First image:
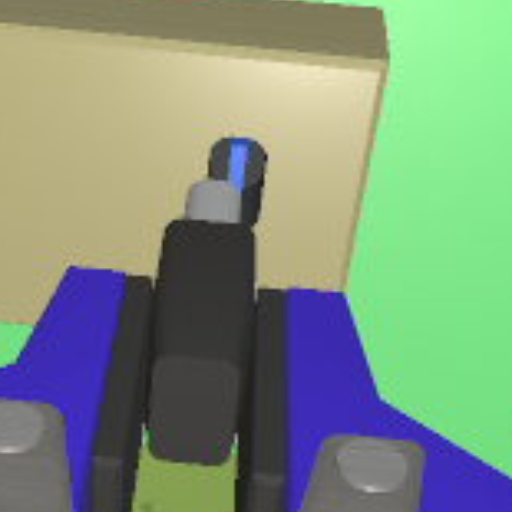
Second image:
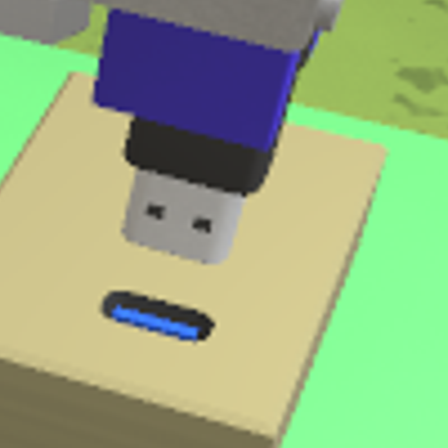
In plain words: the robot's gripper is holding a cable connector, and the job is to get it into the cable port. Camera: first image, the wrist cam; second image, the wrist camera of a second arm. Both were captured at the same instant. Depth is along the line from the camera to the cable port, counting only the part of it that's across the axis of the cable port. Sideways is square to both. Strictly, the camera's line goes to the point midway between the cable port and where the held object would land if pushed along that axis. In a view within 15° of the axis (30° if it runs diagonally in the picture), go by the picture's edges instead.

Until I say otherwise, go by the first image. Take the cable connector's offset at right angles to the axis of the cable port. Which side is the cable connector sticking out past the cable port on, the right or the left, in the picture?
left
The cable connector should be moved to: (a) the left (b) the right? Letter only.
b
